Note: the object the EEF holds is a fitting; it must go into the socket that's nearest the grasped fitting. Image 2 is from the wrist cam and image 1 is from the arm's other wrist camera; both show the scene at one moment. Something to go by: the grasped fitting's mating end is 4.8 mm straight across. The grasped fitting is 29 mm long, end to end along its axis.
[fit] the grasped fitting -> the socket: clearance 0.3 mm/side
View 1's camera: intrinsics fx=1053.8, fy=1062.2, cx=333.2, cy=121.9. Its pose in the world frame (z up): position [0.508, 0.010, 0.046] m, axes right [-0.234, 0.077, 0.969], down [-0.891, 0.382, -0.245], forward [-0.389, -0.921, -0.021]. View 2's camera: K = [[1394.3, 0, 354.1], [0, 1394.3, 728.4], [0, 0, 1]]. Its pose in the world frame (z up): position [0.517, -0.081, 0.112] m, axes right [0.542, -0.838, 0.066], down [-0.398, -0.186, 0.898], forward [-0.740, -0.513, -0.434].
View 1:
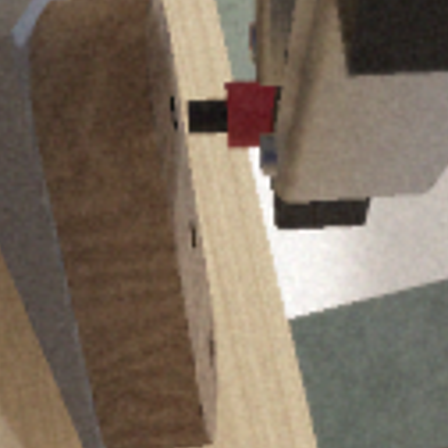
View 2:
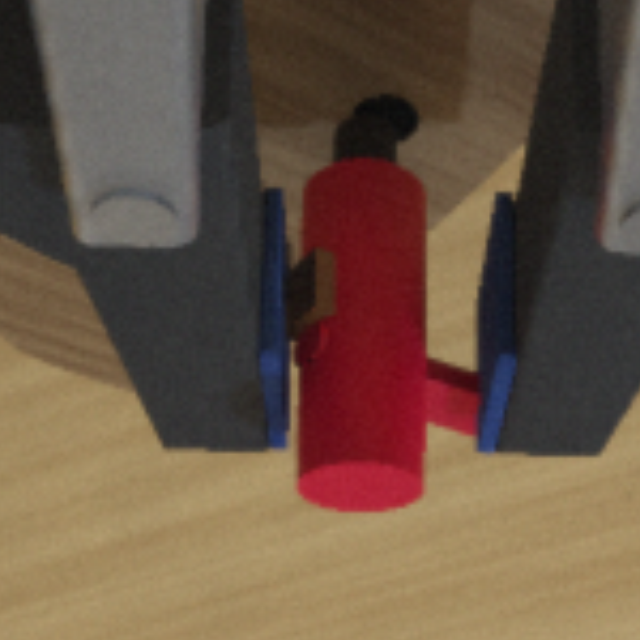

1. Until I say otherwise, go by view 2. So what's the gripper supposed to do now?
Tilt the fitting's tail end 6 degrees to the near side, pivoting on its tip. Shift the fitting 1.6 mm right and 0.8 mm to the far side. Then push it straight in.
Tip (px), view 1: [187, 117]
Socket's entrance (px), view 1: [174, 113]
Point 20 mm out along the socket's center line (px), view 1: [314, 97]
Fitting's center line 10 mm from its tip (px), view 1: [258, 114]
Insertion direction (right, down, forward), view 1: [-0.99, 0.11, -0.04]
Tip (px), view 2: [364, 133]
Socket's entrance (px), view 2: [385, 120]
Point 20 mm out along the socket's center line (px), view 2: [383, 338]
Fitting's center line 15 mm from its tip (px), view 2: [362, 309]
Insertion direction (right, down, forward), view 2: [0.01, -0.95, 0.32]
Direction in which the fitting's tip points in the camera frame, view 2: [0.01, -0.98, 0.22]
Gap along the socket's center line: 2.0 mm
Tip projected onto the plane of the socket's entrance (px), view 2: [365, 112]
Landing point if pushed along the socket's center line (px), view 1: [173, 119]

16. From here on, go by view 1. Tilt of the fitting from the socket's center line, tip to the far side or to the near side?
Near side

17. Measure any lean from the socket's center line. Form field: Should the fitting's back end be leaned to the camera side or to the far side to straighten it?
The back end should be leaned 5° to the camera side.
